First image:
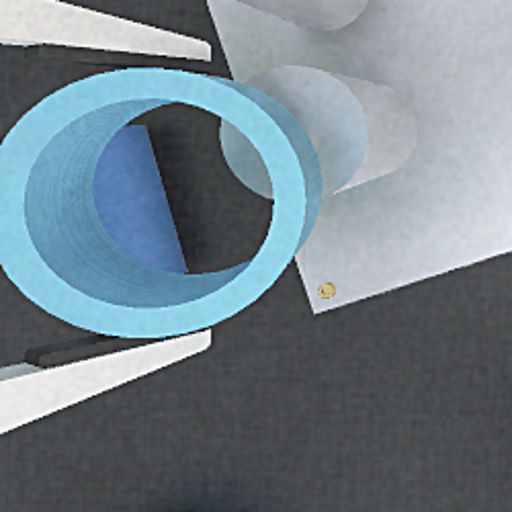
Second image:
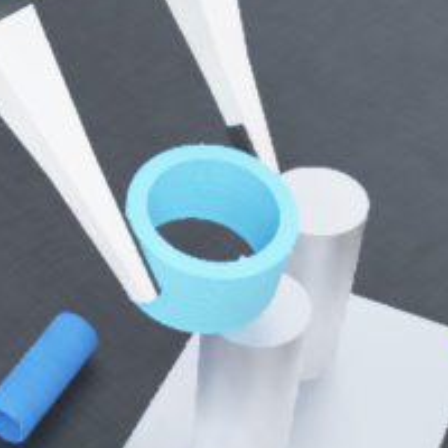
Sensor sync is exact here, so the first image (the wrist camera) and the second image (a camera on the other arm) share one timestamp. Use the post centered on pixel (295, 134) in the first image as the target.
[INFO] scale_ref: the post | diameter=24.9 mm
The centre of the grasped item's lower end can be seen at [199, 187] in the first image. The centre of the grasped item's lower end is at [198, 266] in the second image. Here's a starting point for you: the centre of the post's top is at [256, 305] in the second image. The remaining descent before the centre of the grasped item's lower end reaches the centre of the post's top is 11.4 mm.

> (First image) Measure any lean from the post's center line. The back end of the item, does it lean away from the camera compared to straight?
No

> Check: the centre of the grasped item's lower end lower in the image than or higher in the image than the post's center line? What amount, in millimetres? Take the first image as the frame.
7 mm lower

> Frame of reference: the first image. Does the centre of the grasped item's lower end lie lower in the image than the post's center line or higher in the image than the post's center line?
lower

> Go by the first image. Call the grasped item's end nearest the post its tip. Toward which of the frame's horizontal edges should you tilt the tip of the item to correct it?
Toward the bottom edge

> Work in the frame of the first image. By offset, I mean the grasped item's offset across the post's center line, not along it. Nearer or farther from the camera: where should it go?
nearer

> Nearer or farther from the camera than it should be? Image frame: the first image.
farther
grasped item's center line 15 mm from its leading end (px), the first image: [168, 199]
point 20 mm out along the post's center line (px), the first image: [251, 137]
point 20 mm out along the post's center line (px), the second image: [264, 244]
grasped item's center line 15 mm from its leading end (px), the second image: [209, 224]
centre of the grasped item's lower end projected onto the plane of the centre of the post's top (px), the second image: [195, 300]
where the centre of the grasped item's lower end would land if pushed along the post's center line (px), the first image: [229, 181]

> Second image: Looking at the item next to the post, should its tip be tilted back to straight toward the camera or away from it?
Its tip should be tilted back toward the camera.

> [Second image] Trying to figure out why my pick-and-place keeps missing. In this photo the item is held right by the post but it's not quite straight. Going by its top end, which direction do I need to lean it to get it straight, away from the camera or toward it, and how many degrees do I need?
Away from the camera, 6°

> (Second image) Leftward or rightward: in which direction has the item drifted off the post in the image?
Leftward

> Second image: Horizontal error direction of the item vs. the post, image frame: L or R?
L
